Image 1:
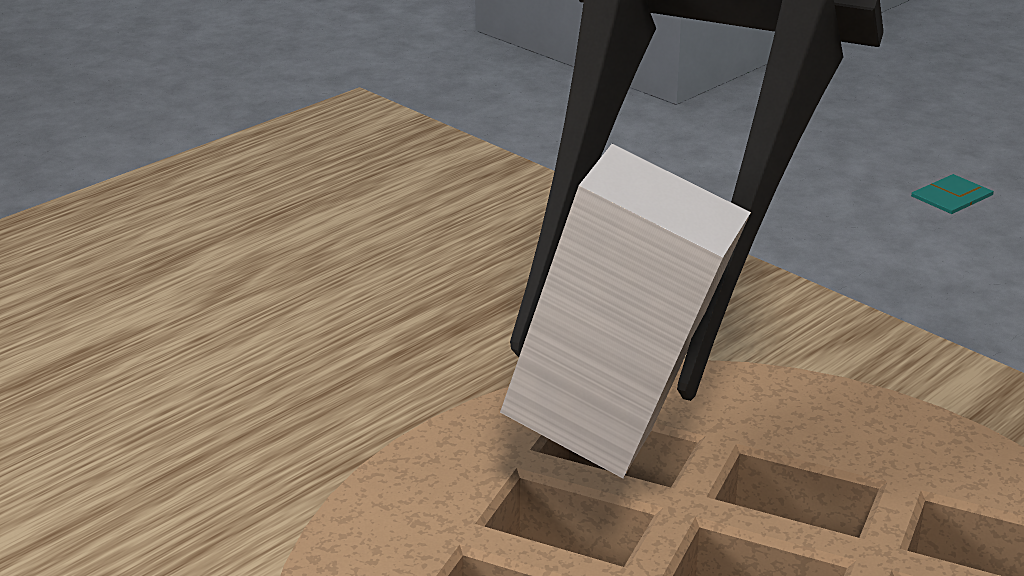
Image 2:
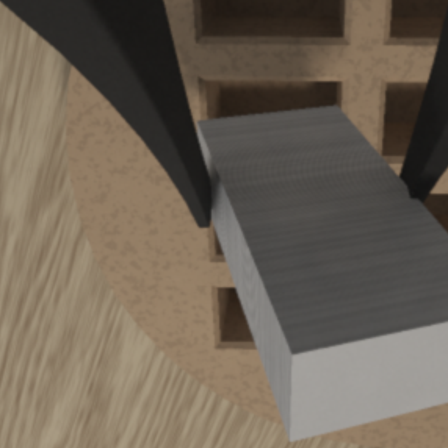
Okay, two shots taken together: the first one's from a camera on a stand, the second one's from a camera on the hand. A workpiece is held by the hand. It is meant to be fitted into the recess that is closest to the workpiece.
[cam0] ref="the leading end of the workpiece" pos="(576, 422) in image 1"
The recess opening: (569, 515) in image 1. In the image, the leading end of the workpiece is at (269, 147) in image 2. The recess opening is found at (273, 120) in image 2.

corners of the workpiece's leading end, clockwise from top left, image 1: (531, 368), (650, 431), (623, 478), (499, 412)
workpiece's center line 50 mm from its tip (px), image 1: (623, 304)
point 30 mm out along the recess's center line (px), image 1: (571, 435)
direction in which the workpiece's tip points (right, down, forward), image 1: [-0.23, 0.70, 0.68]
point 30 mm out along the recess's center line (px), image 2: (269, 155)
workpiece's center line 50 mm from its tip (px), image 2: (327, 248)
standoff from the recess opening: 32.4 mm
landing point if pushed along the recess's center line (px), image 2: (274, 111)
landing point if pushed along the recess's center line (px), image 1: (574, 509)
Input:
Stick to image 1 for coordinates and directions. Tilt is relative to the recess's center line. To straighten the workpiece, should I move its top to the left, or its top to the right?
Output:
Top to the left
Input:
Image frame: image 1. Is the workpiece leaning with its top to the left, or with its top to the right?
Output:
Top to the right
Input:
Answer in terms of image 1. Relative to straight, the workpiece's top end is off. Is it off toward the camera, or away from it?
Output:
toward
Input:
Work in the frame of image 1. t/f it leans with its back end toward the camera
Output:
true
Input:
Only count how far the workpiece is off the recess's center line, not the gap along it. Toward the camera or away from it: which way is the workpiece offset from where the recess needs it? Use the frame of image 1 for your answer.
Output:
Away
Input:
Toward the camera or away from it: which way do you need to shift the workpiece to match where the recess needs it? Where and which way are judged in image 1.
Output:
Toward
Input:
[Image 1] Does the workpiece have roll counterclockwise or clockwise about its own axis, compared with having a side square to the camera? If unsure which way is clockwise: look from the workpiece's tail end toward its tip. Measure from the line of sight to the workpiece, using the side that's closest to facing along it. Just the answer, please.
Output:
clockwise
